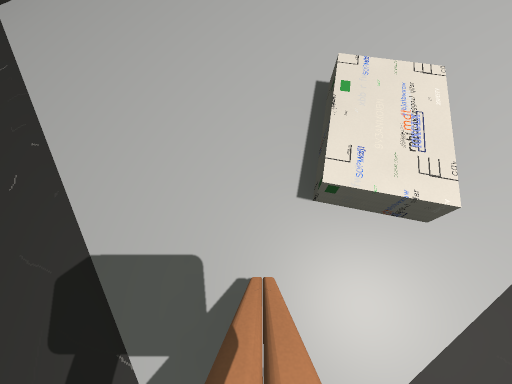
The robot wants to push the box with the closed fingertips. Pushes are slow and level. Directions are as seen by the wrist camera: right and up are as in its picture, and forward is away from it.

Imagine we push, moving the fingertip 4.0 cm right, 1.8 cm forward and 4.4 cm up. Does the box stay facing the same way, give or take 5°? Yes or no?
Yes
